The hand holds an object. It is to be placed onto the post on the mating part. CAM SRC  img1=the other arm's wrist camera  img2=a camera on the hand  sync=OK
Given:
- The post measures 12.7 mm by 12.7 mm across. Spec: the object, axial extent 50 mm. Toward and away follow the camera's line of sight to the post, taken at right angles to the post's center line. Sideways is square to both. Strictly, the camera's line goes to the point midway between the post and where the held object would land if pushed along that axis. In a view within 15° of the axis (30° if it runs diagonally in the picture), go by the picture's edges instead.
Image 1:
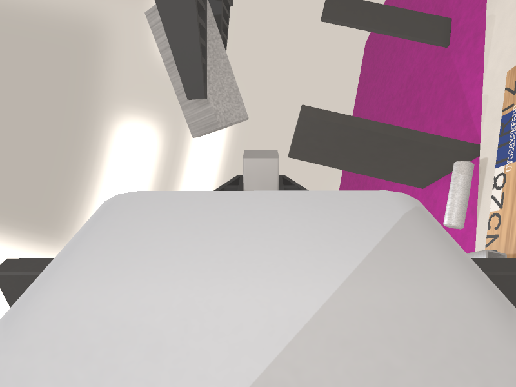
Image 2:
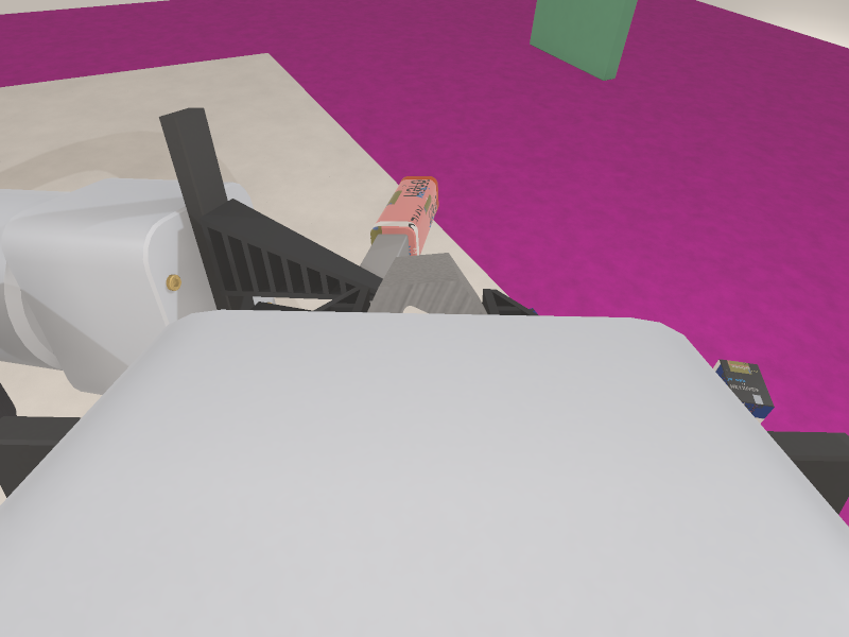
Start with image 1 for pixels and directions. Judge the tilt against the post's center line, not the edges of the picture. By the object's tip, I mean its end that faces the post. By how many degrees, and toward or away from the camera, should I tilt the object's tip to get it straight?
11 degrees, away from the camera.

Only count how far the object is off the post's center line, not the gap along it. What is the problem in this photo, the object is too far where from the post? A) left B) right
A

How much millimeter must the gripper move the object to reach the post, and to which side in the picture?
15.0 mm to the right

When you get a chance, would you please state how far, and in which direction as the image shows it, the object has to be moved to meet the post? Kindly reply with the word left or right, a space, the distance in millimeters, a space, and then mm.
right 15.0 mm

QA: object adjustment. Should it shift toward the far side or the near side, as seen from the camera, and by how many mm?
Near side, 25.8 mm

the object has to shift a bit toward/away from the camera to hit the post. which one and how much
toward, 25.8 mm

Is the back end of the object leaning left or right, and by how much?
Left, 18°

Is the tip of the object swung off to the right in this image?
Yes.
